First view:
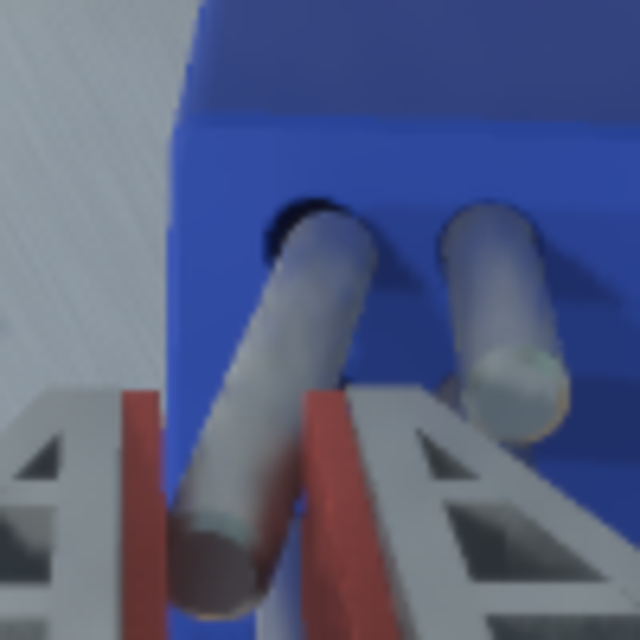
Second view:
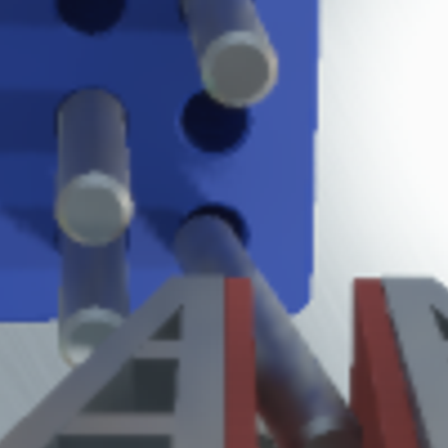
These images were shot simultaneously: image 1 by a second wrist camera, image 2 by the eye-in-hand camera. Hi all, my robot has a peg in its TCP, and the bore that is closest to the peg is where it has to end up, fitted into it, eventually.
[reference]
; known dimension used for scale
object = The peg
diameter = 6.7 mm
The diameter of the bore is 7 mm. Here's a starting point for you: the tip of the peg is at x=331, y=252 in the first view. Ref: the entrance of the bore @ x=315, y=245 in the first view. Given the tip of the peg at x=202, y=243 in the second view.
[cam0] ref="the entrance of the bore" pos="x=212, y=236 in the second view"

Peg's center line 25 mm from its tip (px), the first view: x=281, y=382
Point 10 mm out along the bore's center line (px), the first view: x=314, y=291
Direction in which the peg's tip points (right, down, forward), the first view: [0.20, -0.33, 0.92]
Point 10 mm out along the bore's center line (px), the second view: x=219, y=270
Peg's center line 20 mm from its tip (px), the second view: x=243, y=311
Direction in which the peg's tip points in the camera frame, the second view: [-0.20, -0.29, 0.94]
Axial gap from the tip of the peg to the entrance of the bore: 1.7 mm
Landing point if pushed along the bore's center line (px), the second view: x=201, y=238
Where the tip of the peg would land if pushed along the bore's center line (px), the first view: x=331, y=244
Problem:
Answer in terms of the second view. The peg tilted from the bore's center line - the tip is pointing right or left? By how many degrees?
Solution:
7° left
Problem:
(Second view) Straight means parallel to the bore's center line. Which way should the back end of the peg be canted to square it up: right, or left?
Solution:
It should be canted left.
